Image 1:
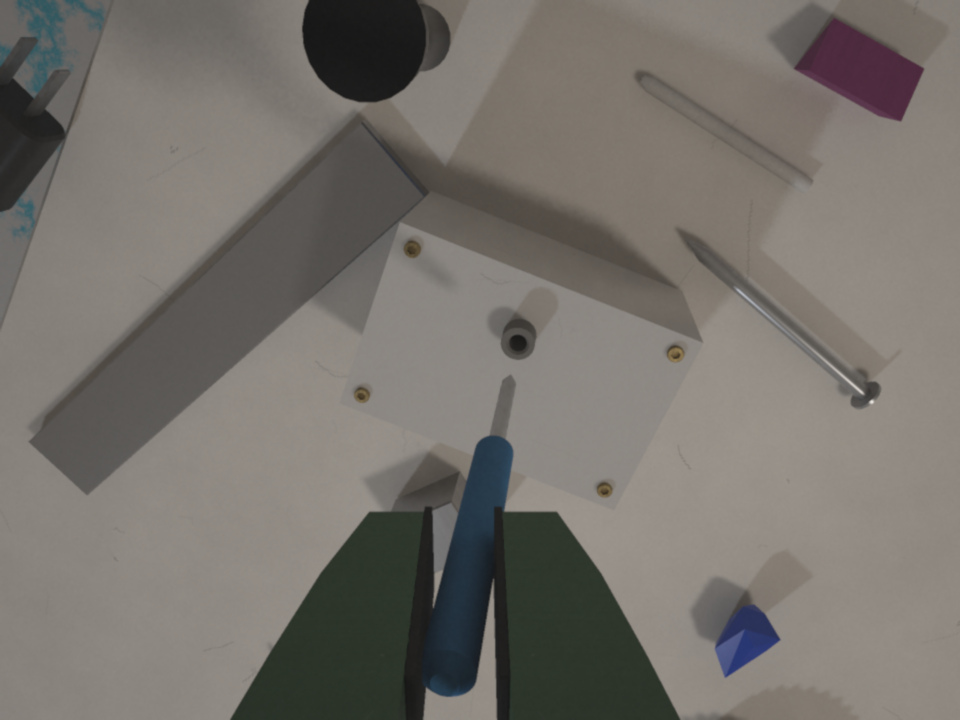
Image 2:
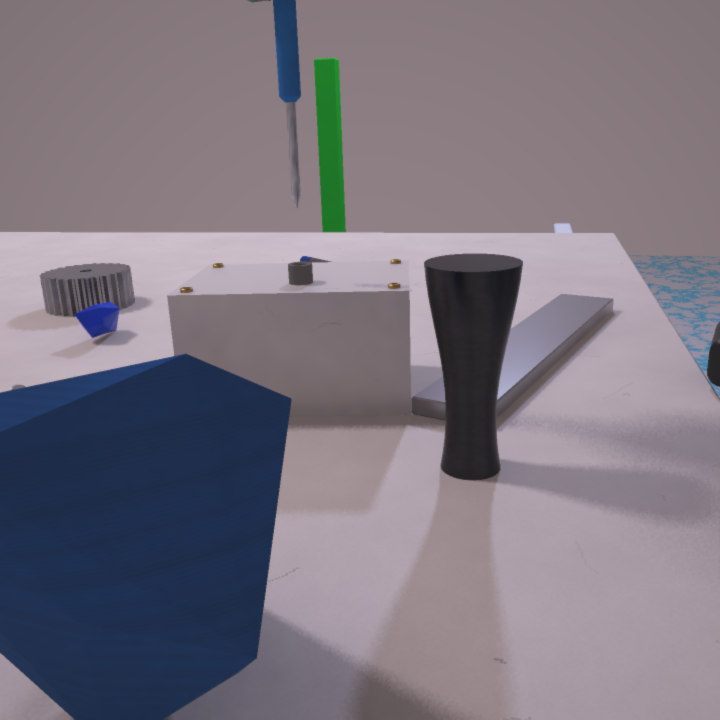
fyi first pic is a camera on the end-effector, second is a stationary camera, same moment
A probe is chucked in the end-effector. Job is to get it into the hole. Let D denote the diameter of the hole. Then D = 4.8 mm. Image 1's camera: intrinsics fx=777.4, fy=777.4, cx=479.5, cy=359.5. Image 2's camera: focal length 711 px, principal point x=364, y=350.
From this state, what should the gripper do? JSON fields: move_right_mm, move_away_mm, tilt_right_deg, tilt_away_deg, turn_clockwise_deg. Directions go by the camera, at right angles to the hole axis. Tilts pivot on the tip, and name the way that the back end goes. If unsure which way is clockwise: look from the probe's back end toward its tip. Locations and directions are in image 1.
{"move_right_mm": 0.1, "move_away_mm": -0.4, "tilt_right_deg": 0, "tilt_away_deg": 0, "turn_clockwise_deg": 0}

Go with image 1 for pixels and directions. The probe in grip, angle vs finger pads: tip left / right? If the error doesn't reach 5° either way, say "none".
right
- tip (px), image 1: x=510, y=375
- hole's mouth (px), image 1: x=517, y=343
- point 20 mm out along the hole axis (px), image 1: x=511, y=373
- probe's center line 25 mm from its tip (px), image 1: x=500, y=421
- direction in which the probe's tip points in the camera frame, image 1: [0.12, -0.37, 0.92]
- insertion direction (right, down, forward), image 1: [0.12, -0.37, 0.92]
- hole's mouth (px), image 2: x=300, y=263
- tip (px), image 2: x=296, y=208
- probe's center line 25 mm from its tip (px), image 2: x=292, y=136
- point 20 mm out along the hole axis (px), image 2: x=296, y=209
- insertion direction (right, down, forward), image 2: [0.03, 0.95, 0.30]
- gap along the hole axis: 20 mm
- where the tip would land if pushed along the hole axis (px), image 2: x=300, y=263
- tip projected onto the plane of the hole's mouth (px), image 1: x=517, y=345

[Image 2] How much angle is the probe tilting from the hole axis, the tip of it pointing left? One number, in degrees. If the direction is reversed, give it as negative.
0.0
